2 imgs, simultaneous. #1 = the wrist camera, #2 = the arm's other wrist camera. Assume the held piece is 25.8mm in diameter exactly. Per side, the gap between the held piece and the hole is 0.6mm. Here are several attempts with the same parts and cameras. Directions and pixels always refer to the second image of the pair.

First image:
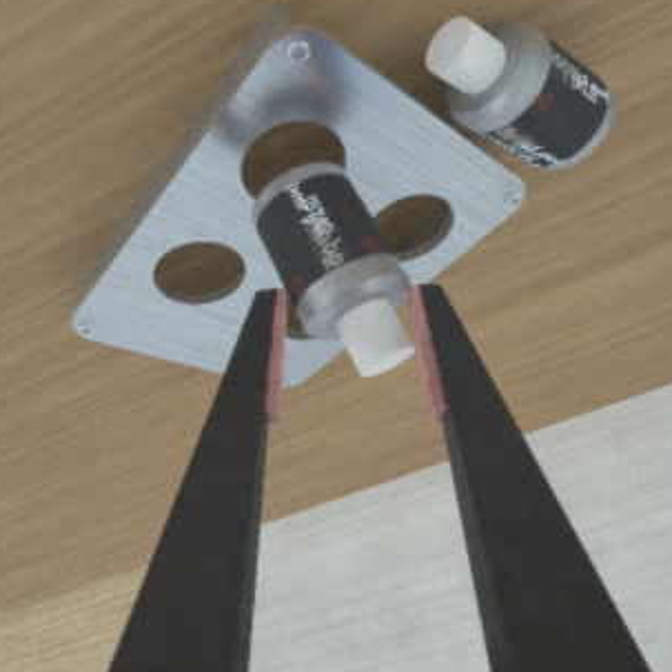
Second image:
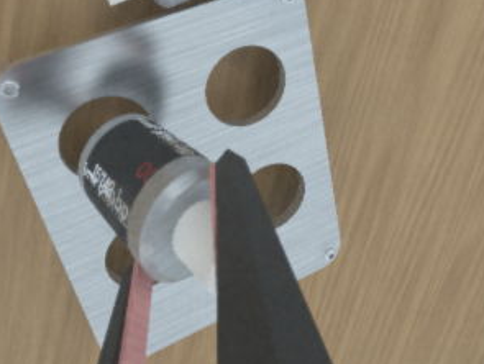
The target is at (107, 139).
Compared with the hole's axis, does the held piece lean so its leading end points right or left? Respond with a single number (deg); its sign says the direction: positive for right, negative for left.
-18.7
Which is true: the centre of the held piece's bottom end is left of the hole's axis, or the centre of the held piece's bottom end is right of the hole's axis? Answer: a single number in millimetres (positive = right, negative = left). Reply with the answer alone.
2
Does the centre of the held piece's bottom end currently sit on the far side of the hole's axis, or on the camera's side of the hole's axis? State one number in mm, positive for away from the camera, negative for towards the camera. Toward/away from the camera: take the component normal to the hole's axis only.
3
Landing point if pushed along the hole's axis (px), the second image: (118, 146)

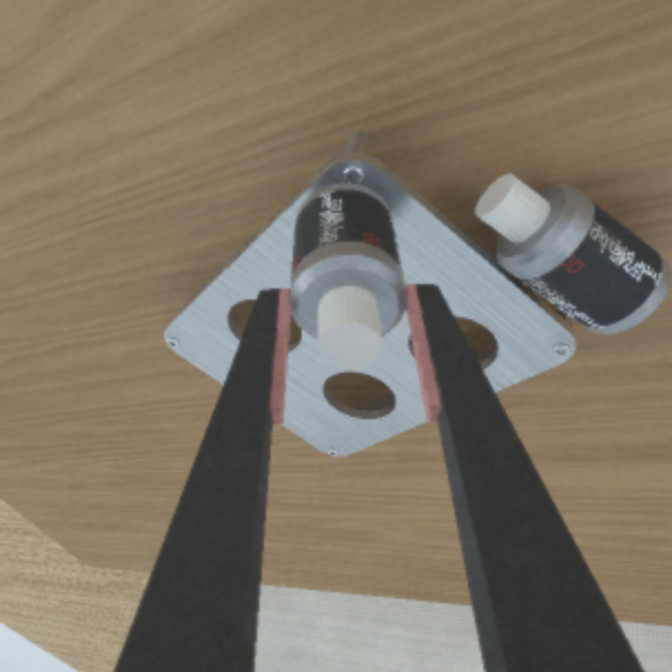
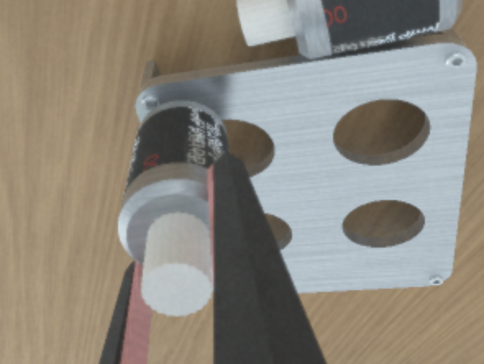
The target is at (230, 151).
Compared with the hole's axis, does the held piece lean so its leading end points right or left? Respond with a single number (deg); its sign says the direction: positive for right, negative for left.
-3.5
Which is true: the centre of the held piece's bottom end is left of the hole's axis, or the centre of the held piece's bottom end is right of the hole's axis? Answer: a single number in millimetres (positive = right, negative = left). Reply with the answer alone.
-15
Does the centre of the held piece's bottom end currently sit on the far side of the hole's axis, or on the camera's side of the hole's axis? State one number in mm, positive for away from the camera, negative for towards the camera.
-10
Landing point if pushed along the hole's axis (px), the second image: (183, 125)
